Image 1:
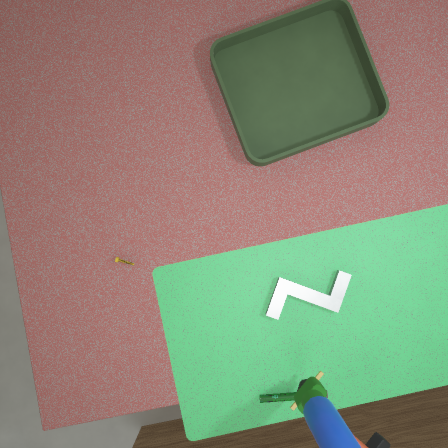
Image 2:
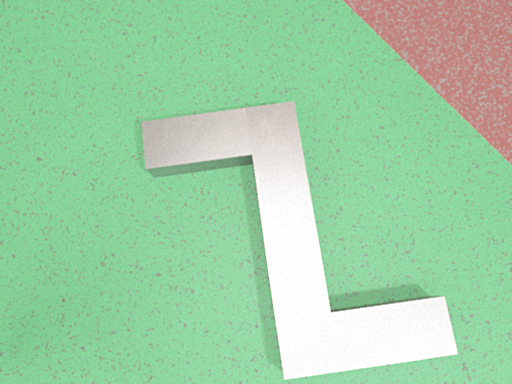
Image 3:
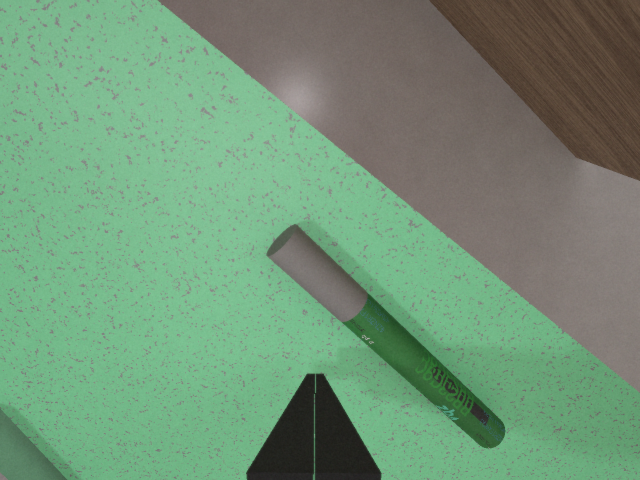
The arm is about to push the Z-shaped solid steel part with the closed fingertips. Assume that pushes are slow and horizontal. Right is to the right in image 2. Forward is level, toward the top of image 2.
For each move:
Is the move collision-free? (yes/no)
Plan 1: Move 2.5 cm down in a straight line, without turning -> no
